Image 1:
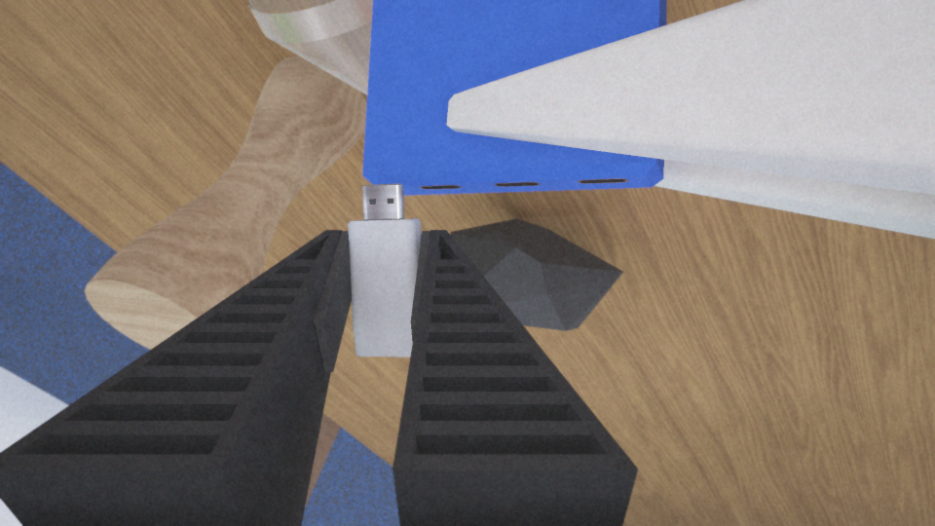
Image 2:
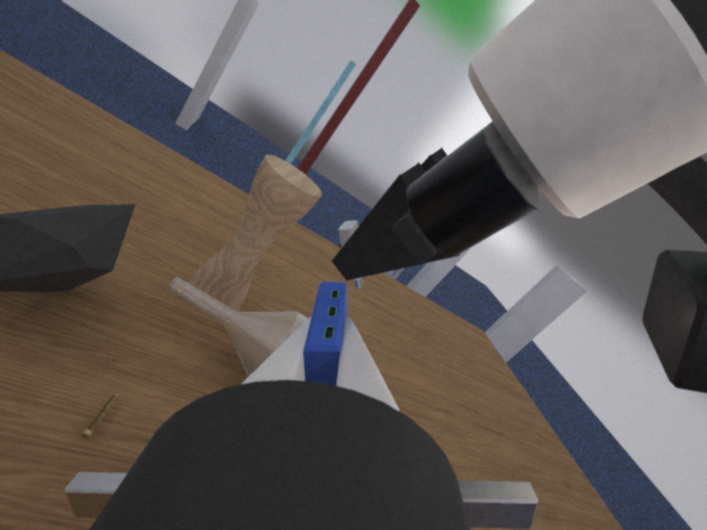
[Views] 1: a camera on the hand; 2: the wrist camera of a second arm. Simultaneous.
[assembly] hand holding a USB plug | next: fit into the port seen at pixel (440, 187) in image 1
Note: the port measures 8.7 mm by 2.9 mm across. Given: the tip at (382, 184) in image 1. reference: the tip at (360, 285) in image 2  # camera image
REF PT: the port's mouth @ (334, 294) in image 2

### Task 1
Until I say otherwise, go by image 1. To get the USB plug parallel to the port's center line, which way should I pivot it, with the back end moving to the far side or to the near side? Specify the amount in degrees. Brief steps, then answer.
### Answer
If it were straight, the USB plug would be seen about 79° from end-on
It's seen about 88° from end-on
Its back end leans 88 - 79 = 9° to the far side, so its tip points to the near side
Final answer: near side, 9°
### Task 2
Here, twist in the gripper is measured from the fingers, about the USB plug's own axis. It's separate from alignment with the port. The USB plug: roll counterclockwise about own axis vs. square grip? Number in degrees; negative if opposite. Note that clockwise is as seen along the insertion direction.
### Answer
+9
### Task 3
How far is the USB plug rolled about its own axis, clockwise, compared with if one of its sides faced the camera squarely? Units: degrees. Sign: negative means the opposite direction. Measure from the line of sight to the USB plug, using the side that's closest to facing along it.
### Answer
-18
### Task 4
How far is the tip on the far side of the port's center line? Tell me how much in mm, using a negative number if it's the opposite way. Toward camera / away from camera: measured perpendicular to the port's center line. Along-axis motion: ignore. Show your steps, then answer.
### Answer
Image 1: tip at (382, 184), port at (440, 187)
Image 2: tip at (360, 285), port at (334, 294)
Let g be the gap along the axis, d the offset away from image 1's camera, and s the offset to the right in image 1
s ≈ -11.7 mm
In image 1 it looks 0.1 mm out along the axis: 0.98 g + 0.19 d + 0.01 s = 0.1
In image 2 it looks 13.1 mm across the axis (right is positive): -0.83 d - 0.55 s = 13.1
Solving: g = 1.8 mm, d = -8.0 mm
Final answer: -8.0
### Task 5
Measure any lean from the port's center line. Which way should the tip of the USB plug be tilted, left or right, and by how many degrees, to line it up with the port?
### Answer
Right, 5 degrees
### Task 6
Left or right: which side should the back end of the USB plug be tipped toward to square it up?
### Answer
Left
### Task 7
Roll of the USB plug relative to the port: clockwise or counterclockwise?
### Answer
clockwise
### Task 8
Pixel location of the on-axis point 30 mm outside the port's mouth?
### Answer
(433, 329)
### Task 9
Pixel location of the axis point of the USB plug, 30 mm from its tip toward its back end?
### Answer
(389, 334)
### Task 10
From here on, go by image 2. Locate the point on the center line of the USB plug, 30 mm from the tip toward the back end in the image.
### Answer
(349, 231)
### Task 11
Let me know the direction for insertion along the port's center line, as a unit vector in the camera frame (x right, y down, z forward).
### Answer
[0.00, 0.92, 0.40]
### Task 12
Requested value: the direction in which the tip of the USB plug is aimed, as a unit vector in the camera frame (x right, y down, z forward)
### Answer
[0.18, 0.90, 0.39]
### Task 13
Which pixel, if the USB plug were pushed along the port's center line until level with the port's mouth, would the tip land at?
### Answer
(359, 288)
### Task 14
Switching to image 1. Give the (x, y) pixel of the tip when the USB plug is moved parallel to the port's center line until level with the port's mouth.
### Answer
(383, 175)
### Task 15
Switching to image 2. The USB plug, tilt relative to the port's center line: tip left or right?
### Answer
right
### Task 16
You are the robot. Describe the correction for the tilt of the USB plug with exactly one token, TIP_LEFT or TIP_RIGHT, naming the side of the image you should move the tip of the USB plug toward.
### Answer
TIP_LEFT
